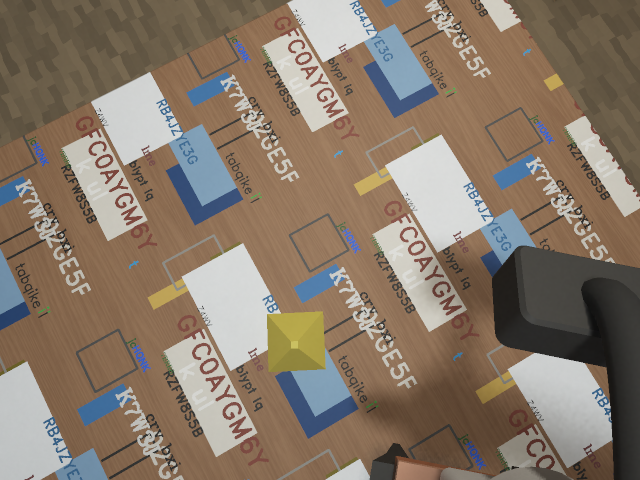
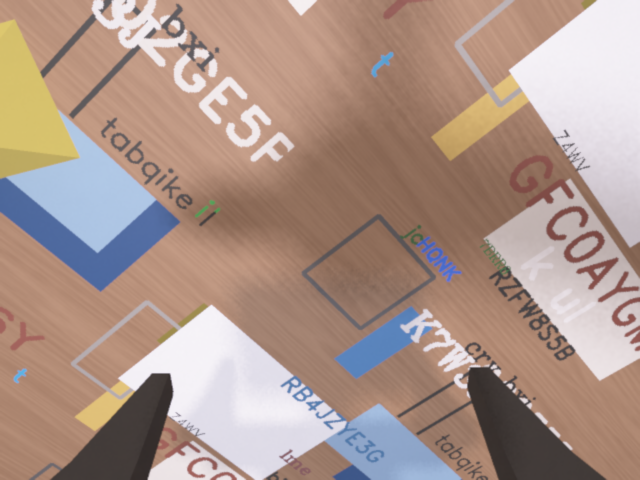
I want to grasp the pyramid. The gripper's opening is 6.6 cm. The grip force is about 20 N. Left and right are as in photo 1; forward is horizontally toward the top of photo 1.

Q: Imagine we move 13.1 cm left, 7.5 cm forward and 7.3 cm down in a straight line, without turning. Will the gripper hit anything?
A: Yes
